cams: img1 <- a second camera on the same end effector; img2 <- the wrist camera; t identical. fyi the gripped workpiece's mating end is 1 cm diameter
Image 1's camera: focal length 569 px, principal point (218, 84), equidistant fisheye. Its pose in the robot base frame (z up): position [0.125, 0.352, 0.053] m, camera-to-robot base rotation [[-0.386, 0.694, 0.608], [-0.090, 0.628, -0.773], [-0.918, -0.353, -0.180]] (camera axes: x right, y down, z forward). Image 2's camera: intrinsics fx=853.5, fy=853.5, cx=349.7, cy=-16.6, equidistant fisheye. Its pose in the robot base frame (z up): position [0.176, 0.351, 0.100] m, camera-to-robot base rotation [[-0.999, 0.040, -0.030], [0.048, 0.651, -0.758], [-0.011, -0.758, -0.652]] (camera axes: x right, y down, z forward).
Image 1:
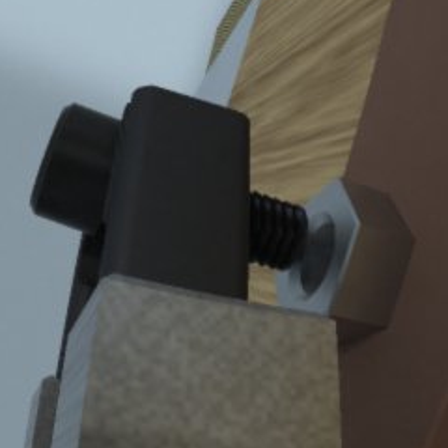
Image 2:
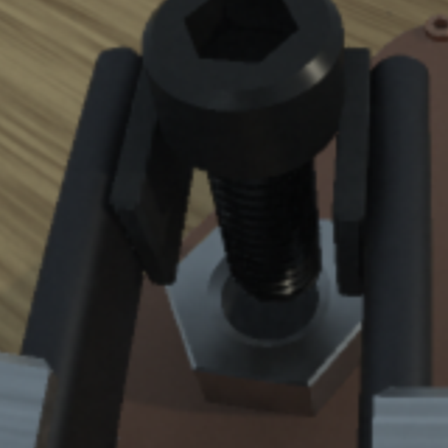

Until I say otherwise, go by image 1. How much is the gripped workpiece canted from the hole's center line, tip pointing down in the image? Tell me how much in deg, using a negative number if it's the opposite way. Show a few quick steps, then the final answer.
Tip at (292, 239)
30 mm back along its center line: (84, 169)
If it were straight, that would be at (84, 169)
The difference has a component of 0.0 px down in the image
At about 7.68 px/mm, that's 0.0 / 7.68 = 0.0 mm
Its back end leans asin(0.0 / 30) = 0° that way
So: 0

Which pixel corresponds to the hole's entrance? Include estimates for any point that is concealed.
(310, 256)

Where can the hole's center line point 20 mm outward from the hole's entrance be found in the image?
(178, 214)

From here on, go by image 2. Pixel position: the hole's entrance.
(268, 291)

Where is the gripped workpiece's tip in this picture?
(275, 265)

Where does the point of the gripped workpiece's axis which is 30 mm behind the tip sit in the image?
(246, 71)

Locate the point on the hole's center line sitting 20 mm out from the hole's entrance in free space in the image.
(249, 184)

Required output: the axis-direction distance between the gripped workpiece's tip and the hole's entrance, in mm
3.6 mm

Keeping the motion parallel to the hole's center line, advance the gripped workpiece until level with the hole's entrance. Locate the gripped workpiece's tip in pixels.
(278, 282)

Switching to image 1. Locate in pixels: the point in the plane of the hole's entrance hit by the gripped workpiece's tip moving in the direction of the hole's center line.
(314, 246)
